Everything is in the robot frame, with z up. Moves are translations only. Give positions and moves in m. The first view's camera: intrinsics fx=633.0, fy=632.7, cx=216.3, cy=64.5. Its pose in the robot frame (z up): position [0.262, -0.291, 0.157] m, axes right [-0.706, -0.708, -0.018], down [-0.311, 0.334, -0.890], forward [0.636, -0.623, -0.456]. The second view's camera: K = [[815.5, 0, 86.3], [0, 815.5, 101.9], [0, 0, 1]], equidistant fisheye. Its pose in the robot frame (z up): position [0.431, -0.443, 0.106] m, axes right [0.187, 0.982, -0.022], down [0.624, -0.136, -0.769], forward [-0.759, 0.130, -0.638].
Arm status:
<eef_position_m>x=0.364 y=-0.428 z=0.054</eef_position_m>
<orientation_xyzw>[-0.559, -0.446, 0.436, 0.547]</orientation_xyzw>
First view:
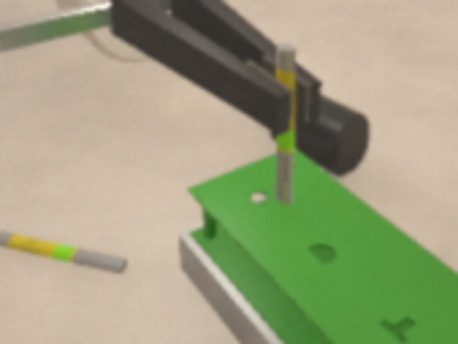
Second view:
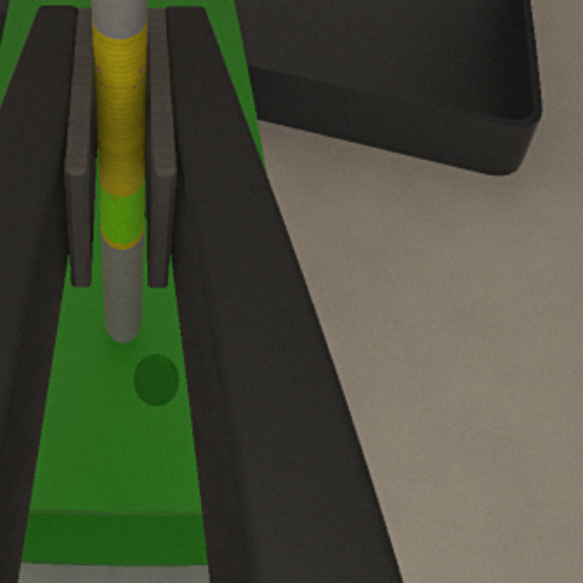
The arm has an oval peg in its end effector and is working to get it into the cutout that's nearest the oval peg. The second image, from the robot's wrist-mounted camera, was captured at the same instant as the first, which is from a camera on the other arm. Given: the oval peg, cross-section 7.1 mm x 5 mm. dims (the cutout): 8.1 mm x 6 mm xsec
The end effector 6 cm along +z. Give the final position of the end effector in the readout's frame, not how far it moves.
x=0.364 y=-0.428 z=0.114
